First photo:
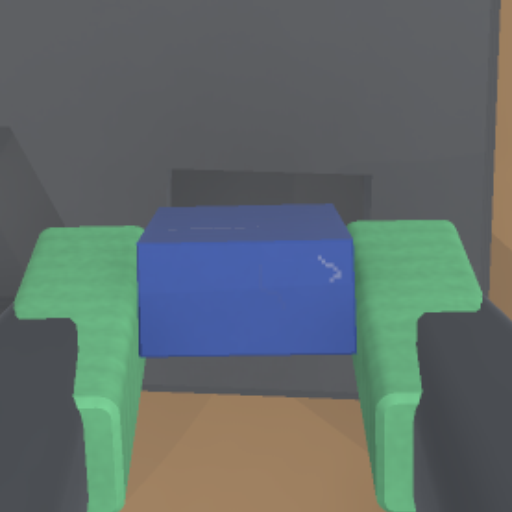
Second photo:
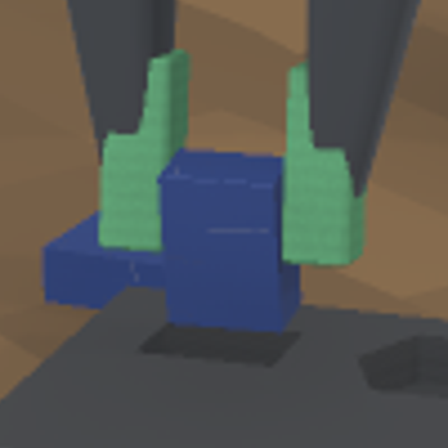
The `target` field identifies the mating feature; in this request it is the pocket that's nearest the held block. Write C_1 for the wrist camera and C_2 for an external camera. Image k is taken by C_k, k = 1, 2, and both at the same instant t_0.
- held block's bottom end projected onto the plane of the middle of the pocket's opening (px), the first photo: (246, 238)
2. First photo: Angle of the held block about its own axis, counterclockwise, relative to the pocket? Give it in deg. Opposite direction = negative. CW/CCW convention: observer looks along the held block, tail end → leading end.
3
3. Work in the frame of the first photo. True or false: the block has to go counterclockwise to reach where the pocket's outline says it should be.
False.
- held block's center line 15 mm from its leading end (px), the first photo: (246, 279)
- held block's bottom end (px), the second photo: (235, 313)
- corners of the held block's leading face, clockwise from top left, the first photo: (159, 207), (332, 203), (335, 295), (161, 298)
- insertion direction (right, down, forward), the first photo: [0.05, -0.07, 1.00]
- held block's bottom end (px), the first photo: (246, 250)
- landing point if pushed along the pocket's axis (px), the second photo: (235, 342)
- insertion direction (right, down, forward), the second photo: [-0.03, 0.97, 0.22]
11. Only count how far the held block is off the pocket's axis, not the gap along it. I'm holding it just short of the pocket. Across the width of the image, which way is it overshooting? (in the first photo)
To the left.
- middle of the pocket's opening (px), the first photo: (267, 232)
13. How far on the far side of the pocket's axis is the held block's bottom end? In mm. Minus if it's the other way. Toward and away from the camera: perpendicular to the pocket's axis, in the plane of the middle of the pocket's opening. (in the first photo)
0.5
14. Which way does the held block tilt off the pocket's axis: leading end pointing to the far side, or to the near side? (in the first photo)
far side
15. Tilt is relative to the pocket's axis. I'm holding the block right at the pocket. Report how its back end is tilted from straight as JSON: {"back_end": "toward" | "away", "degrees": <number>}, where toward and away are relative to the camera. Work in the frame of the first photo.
{"back_end": "toward", "degrees": 7}
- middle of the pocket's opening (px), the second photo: (220, 342)
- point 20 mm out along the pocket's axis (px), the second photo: (217, 206)
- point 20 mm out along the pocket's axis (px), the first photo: (271, 298)
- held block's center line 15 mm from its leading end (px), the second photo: (229, 217)
